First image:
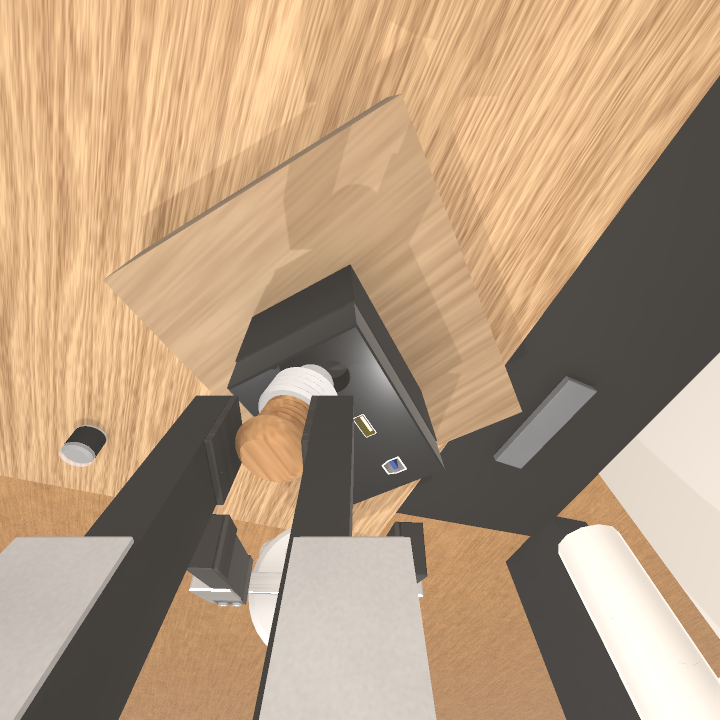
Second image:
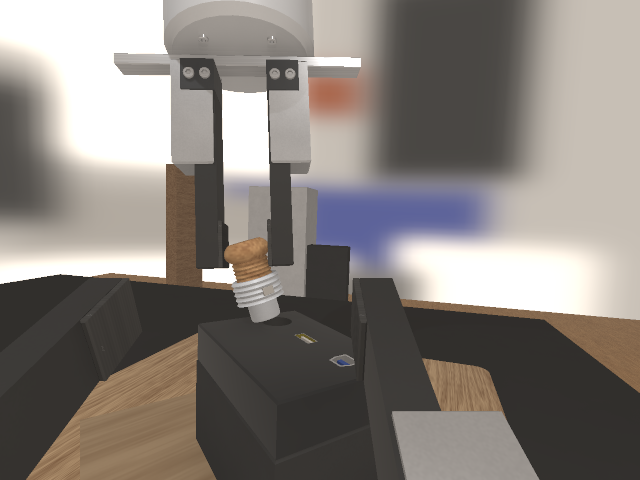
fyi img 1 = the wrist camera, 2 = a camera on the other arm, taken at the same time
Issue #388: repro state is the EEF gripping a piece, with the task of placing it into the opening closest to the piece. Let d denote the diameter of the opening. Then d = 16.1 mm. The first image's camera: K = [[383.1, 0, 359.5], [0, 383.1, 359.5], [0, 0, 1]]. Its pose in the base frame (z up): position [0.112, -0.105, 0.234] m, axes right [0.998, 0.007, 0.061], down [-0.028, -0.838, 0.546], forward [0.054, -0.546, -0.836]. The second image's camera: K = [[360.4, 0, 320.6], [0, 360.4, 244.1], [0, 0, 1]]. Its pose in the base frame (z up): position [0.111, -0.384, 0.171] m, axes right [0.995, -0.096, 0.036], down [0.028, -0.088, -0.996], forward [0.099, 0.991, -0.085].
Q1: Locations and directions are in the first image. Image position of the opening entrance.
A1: (329, 377)
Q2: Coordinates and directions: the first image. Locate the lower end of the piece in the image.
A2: (314, 380)
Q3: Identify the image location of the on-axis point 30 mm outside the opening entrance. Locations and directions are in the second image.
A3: (278, 266)
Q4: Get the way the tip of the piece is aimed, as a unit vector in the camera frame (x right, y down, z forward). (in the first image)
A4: [0.24, -0.52, 0.82]
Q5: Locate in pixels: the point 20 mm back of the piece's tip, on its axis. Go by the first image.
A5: (294, 413)
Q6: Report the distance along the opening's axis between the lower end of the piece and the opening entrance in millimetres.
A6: 2 mm
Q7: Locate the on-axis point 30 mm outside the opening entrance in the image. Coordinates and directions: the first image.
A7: (329, 431)
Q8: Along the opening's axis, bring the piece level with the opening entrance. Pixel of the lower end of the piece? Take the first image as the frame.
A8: (314, 377)
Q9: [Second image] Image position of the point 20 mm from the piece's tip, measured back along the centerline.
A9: (255, 281)
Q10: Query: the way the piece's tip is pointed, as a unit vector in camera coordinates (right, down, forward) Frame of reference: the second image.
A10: [0.27, 0.96, 0.10]
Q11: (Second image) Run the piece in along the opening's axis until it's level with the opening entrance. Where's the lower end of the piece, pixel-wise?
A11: (266, 321)
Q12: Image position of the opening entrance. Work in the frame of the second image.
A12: (277, 321)
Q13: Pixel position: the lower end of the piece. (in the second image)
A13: (266, 316)
